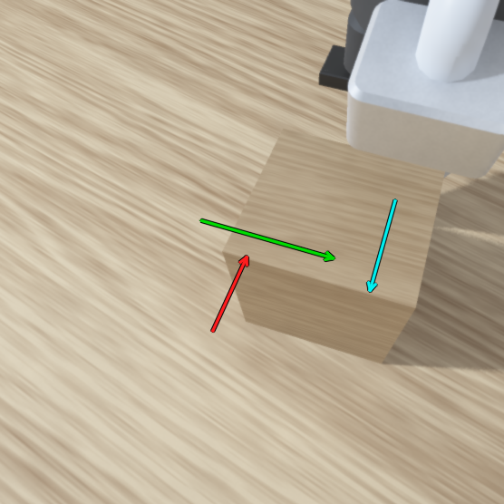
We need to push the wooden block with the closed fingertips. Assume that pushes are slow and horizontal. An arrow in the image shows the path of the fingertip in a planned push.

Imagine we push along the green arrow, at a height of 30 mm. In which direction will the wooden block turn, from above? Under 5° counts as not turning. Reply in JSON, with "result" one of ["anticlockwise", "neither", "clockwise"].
{"result": "neither"}
